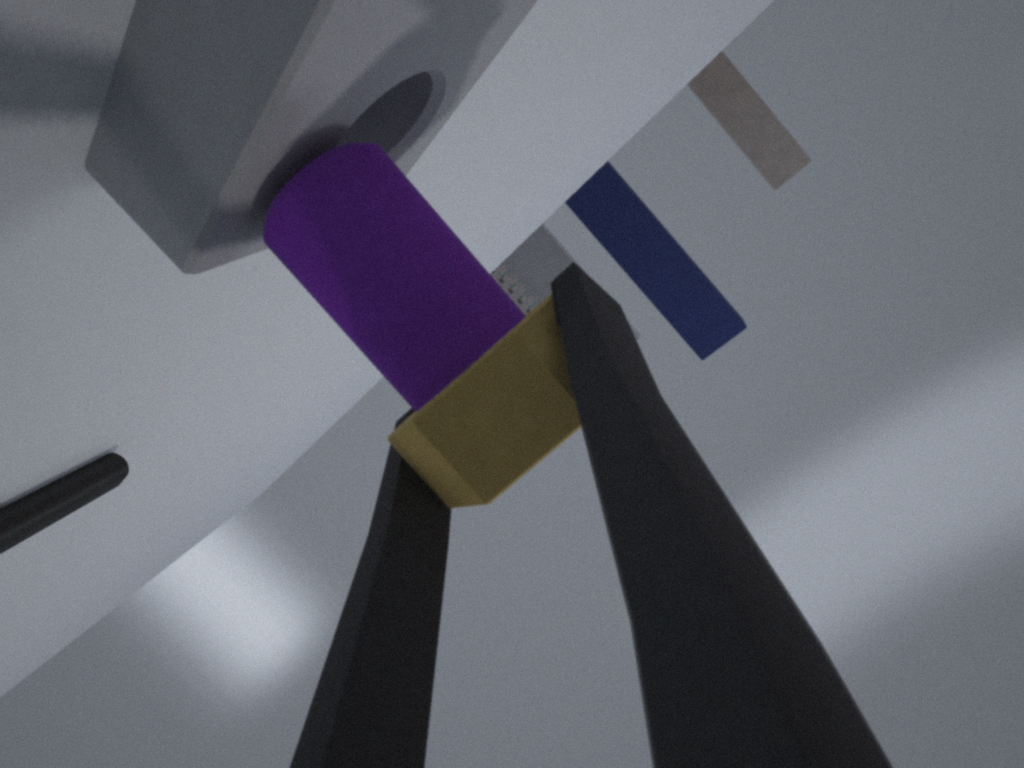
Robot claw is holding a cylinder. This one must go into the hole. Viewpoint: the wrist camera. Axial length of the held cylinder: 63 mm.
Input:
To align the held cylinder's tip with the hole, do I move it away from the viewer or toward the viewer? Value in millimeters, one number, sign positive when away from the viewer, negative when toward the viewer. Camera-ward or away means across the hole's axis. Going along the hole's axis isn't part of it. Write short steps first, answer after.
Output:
Leading end at (317, 189), hole at (386, 135)
Gap along the axis ≈ 2.7 mm
Pushed straight in, it lands at (307, 178)
Its miss has a component of 22.6 px toward the viewer
Scale that way ≈ 1.92 px/mm
Offset = 22.6 / 1.92 = 11.8 mm
So: 11.8
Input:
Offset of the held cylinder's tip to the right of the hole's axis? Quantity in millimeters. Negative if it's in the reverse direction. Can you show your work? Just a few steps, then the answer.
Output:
Leading end at (317, 189), hole at (386, 135)
Gap along the axis ≈ 2.7 mm
Pushed straight in, it lands at (307, 178)
Its miss has a component of 87.5 px to the left
Scale that way ≈ 5.13 px/mm
Offset = 87.5 / 5.13 = 17.1 mm
So: -17.1
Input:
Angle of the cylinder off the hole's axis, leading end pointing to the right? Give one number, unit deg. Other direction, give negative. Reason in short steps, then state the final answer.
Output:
Leading end at (317, 189)
50 mm back along its center line: (493, 390)
If it were straight, that would be at (497, 387)
The difference has a component of 4.5 px to the left
At about 5.15 px/mm, that's 4.5 / 5.15 = 0.9 mm
Its back end leans asin(0.9 / 50) = 1° that way, so its leading end points to the right
So: 1
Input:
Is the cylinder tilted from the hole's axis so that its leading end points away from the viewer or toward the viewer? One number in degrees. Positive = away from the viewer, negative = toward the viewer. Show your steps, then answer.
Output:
Leading end at (317, 189)
50 mm back along its center line: (493, 390)
If it were straight, that would be at (497, 387)
The difference has a component of 0.2 px away from the viewer
At about 0.52 px/mm, that's 0.2 / 0.52 = 0.4 mm
Its back end leans asin(0.4 / 50) = 0° that way
So: 0
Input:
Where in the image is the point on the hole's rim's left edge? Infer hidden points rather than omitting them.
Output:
(335, 183)
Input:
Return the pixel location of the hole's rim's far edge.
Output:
(398, 155)
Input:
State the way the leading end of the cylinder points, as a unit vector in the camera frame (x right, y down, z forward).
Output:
[-0.66, -0.75, -0.09]
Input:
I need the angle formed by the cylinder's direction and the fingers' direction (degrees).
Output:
66
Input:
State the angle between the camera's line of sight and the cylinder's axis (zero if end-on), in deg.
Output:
71
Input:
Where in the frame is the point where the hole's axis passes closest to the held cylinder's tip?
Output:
(395, 145)
